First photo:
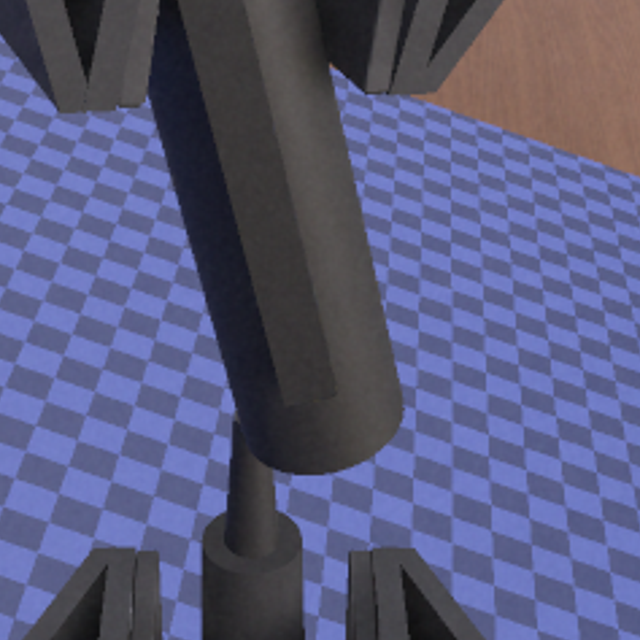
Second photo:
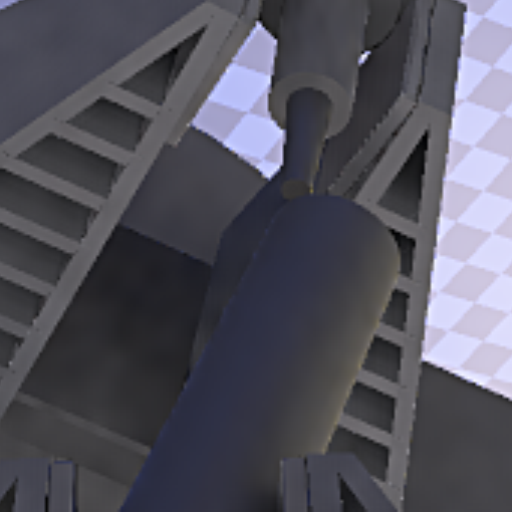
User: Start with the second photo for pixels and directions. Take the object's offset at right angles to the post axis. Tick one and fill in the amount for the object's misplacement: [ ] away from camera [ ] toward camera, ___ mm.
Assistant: Away from camera, 3 mm
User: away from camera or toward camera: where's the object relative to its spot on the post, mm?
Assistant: away from camera, 3 mm
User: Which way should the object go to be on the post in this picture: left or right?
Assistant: left
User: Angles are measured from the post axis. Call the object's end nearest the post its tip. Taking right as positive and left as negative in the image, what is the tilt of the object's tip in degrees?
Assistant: 12°
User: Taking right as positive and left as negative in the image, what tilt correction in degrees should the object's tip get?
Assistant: -12°
